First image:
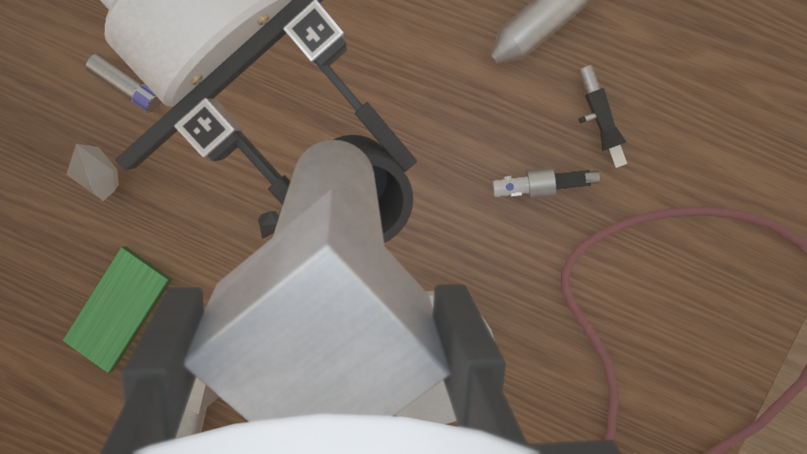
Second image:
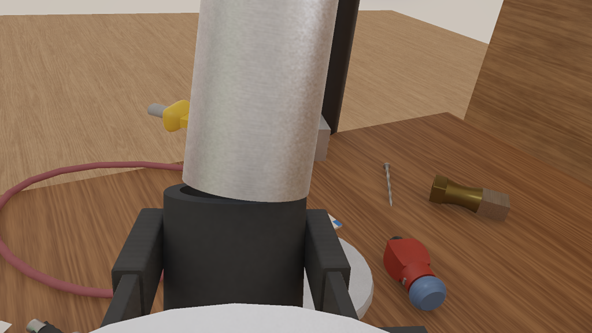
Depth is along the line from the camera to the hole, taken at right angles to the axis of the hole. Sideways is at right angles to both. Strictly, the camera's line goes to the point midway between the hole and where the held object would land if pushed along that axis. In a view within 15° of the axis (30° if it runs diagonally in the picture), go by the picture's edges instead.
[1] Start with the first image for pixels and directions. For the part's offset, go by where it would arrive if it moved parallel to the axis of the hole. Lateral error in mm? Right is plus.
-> -7.2 mm

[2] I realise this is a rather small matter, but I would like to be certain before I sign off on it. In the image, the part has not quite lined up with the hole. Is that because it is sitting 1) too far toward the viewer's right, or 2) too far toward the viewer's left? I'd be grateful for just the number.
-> 2

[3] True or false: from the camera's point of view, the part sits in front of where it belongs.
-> True

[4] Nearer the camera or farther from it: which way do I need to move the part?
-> Farther from it.

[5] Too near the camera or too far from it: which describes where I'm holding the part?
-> Too near the camera.

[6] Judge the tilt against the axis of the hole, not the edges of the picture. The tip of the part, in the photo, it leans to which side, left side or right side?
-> right

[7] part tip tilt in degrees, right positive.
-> 7

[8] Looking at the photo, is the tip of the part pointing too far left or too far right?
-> It's pointing too far right.

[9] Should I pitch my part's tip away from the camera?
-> No.
